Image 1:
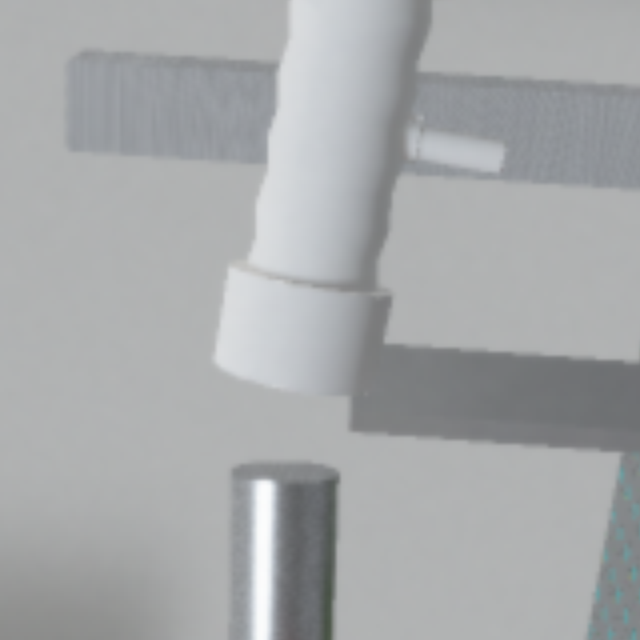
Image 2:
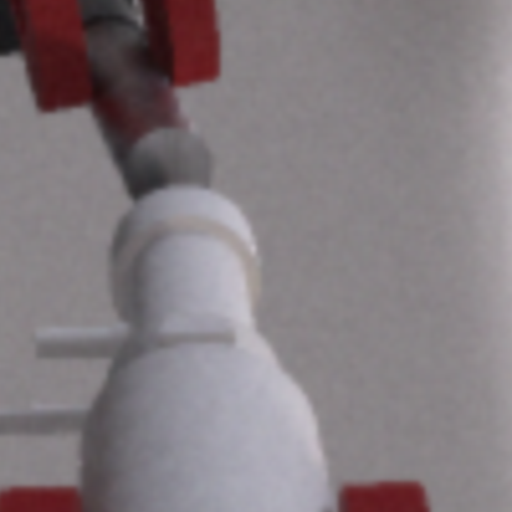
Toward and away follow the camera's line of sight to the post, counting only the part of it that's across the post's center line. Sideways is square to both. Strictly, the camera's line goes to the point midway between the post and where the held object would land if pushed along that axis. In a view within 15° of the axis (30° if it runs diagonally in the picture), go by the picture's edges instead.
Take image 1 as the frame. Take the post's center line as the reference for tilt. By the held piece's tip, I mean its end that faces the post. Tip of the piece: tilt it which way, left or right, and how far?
9° to the right
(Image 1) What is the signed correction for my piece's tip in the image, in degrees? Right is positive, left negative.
9°
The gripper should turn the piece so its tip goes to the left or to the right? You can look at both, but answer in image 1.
So the tip goes to the right.
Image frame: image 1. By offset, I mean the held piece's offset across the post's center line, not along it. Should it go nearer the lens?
Yes
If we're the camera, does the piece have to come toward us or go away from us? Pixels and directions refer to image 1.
toward us
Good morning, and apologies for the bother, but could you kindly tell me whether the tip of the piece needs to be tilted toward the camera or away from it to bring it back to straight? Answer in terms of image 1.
Toward
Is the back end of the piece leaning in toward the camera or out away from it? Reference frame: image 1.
toward
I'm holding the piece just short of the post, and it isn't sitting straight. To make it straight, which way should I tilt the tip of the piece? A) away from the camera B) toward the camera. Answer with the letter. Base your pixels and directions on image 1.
B
